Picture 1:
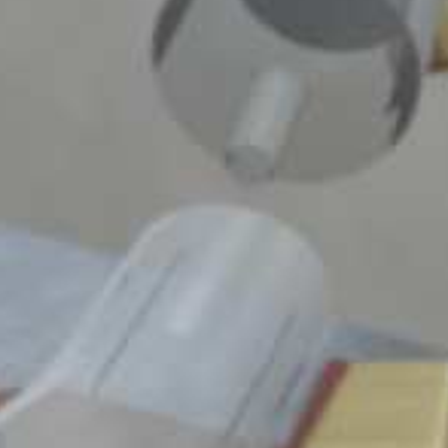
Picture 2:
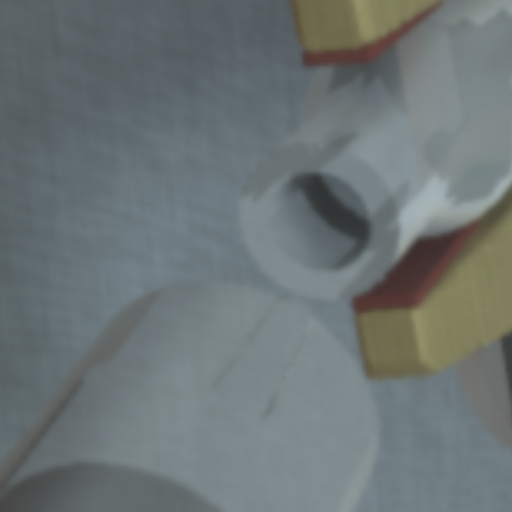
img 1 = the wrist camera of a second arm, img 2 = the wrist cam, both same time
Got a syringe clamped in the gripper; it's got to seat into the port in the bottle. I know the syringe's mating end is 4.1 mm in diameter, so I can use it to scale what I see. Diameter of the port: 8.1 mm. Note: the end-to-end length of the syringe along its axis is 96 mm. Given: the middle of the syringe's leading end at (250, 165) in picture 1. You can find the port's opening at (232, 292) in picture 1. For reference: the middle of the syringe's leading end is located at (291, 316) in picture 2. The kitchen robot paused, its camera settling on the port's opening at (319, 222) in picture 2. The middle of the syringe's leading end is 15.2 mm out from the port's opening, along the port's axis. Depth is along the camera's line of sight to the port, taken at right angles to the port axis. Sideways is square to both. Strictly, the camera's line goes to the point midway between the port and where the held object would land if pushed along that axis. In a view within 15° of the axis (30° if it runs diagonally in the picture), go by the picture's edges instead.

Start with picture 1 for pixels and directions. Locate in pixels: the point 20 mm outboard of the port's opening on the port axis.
(317, 150)
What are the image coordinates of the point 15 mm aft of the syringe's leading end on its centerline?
(285, 76)
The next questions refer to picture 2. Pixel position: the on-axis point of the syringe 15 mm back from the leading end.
(236, 407)
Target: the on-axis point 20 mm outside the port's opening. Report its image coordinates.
(246, 295)
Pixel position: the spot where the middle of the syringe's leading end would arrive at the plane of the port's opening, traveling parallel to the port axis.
(343, 259)
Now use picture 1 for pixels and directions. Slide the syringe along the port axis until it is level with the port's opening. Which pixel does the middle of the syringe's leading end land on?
(178, 275)
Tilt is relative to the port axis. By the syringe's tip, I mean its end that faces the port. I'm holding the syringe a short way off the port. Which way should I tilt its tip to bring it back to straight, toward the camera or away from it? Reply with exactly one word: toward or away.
away
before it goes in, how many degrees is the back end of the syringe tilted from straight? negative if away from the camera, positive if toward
-4°
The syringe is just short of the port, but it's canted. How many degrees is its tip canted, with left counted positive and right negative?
-5°
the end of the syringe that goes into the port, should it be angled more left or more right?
left
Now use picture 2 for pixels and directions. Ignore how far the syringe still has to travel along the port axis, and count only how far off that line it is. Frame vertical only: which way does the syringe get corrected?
Toward the top
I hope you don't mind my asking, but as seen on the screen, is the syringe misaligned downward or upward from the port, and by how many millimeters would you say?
Downward, 3.0 mm
